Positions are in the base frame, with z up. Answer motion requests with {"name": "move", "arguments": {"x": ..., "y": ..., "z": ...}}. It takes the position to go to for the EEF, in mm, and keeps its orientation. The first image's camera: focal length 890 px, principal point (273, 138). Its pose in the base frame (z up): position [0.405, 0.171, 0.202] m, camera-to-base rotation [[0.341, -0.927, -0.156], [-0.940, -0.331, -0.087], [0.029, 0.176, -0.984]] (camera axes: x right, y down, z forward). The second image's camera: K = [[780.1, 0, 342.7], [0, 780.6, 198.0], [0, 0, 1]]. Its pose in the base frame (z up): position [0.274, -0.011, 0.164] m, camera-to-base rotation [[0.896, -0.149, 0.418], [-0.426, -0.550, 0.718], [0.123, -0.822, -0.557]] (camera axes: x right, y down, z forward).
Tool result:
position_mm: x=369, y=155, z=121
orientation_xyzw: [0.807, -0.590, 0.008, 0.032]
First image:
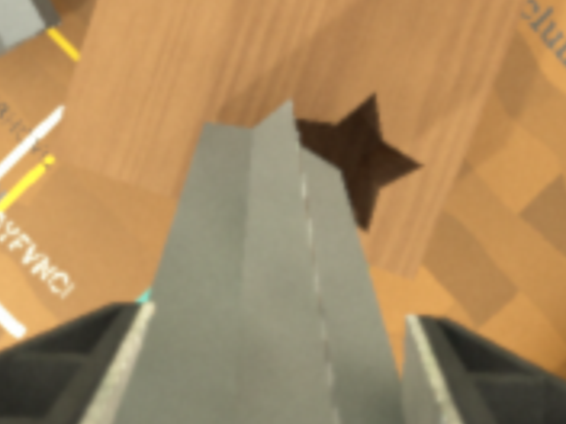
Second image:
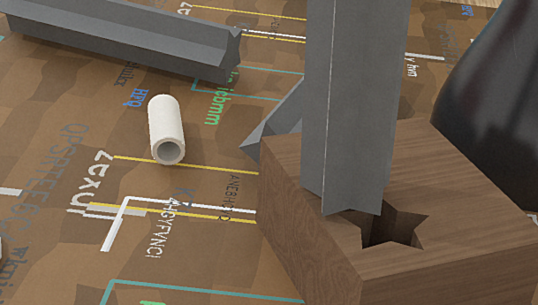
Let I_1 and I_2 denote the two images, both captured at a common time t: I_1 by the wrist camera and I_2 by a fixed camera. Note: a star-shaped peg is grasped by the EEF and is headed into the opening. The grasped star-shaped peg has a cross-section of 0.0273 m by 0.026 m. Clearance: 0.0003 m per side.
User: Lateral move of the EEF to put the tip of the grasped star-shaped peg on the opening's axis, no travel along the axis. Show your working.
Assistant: Now at x=369, y=155, z=121
Move by x=6, y=-15, z=0
x: 369 + 6 = 375
y: 155 - 15 = 140
z: 121 + 0 = 121
Answer: {"name": "move", "arguments": {"x": 375, "y": 140, "z": 121}}
